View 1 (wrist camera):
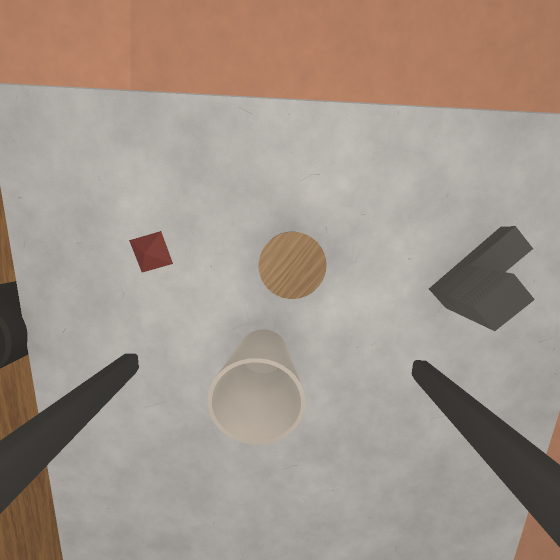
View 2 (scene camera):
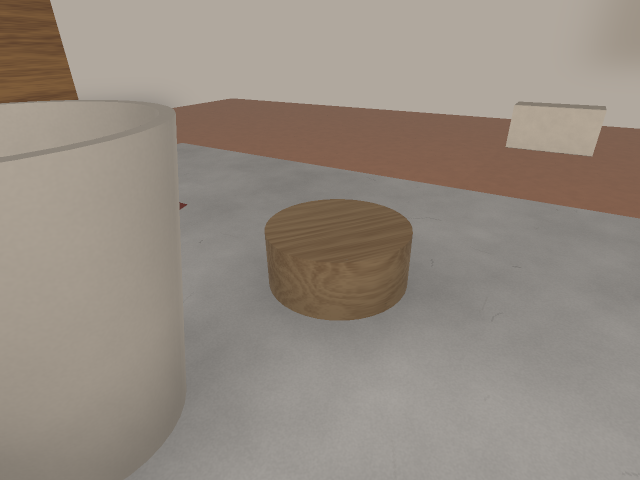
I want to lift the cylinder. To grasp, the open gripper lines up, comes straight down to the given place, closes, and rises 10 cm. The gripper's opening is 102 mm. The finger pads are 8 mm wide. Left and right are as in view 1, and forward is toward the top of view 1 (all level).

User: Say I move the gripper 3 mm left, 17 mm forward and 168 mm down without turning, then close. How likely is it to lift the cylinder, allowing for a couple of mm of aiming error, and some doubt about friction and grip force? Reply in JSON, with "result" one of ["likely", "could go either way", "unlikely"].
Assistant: {"result": "likely"}

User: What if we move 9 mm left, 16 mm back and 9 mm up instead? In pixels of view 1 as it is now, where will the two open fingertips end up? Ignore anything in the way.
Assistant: [104, 416] and [396, 422]
